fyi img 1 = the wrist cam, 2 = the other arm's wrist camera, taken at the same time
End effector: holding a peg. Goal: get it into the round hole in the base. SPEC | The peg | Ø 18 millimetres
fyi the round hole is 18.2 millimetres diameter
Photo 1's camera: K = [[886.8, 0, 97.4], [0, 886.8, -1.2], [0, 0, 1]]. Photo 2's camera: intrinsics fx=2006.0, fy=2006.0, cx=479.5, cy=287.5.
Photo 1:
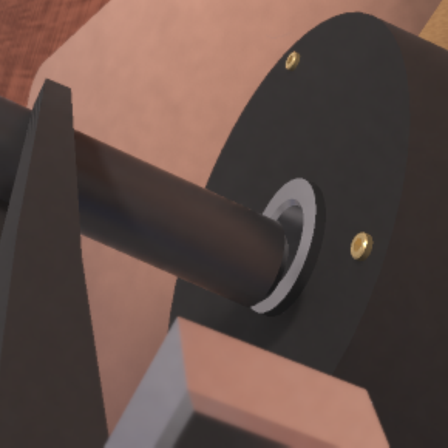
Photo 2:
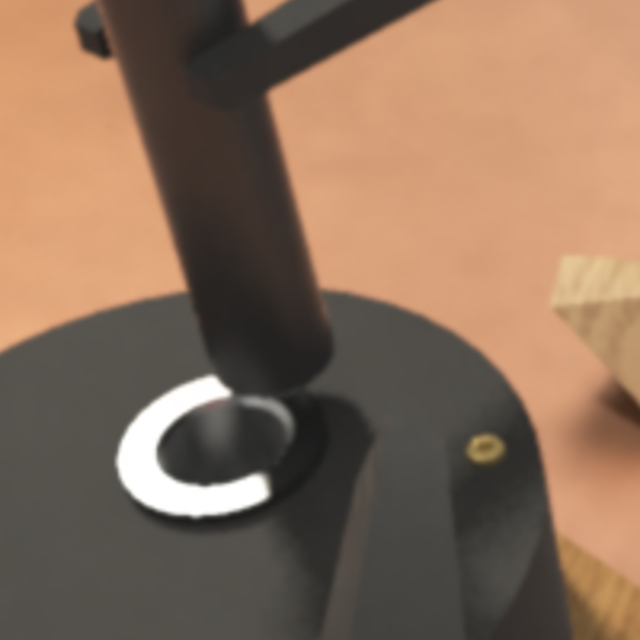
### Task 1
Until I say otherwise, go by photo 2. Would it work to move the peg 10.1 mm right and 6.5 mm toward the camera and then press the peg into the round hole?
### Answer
No. That move goes the wrong way. Move the peg 10.1 mm left and 6.5 mm toward the camera. Then push it straight in.
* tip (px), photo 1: [269, 267]
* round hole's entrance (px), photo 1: [278, 243]
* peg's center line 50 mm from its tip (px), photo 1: [45, 167]
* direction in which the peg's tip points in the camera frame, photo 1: [0.90, 0.43, 0.13]
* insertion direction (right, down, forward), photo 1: [0.91, 0.40, 0.12]
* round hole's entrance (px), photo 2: [223, 440]
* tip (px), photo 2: [276, 368]
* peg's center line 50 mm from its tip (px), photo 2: [190, 68]
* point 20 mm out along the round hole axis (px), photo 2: [190, 330]
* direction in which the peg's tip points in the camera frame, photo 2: [0.17, 0.80, 0.58]
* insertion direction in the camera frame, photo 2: [0.14, 0.79, 0.59]
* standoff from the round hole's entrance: 4.8 mm
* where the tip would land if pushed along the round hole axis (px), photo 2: [283, 393]
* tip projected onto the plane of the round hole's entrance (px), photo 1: [290, 275]
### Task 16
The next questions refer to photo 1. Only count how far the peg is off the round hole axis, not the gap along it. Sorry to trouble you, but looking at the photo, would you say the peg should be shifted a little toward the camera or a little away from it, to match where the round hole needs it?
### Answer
away
